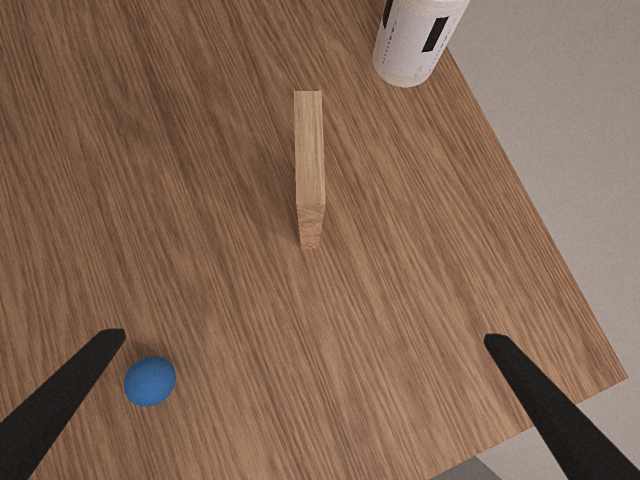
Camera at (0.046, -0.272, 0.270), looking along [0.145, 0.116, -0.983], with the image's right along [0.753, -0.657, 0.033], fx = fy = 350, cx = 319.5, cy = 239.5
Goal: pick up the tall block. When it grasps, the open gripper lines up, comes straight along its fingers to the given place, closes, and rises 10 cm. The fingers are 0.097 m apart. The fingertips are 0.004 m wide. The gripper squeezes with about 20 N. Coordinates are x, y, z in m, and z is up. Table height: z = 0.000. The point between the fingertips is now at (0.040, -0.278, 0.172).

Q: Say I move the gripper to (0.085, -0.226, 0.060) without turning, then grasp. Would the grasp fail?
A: No

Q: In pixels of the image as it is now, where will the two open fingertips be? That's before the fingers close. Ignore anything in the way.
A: (229, 204) and (386, 208)

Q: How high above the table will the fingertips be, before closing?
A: 0.060 m

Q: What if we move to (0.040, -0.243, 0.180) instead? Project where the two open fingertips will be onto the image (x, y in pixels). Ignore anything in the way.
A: (26, 229) and (404, 237)

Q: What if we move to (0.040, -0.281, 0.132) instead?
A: (183, 331) and (438, 334)
